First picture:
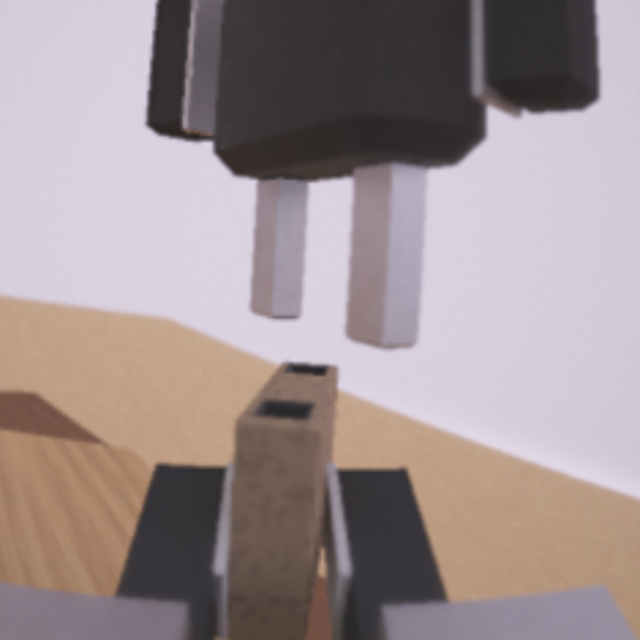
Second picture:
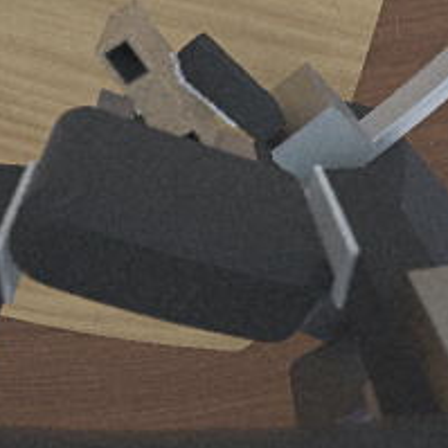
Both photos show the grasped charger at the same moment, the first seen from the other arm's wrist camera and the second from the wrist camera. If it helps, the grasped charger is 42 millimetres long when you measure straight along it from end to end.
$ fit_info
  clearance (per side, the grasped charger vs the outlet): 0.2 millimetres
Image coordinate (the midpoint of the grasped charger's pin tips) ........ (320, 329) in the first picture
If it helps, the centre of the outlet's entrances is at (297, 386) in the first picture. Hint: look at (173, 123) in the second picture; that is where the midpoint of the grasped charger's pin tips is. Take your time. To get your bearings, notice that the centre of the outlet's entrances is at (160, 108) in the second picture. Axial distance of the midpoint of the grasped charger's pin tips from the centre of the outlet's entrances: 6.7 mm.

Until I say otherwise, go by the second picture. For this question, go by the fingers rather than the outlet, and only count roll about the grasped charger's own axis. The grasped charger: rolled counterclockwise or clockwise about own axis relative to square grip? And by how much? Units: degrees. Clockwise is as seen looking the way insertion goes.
clockwise, 20 degrees

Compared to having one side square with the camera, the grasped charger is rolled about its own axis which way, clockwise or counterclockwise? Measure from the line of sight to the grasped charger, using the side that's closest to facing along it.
clockwise

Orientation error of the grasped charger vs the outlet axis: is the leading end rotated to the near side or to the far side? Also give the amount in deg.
0 degrees

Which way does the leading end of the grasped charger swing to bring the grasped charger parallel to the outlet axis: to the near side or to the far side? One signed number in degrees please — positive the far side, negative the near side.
0

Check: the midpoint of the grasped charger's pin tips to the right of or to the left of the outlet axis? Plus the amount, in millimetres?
right, 2.4 mm

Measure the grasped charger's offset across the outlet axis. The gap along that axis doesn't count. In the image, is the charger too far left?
No

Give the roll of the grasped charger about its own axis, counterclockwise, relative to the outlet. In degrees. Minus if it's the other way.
35

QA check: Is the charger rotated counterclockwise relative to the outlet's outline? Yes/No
Yes
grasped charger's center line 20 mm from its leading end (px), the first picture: (330, 143)
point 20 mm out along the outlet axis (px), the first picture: (308, 204)
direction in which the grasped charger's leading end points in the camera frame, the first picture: [-0.06, 1.00, -0.02]
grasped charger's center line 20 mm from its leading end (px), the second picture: (174, 186)
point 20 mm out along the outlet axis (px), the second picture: (158, 163)
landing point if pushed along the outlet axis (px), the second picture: (173, 107)
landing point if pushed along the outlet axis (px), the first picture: (316, 389)
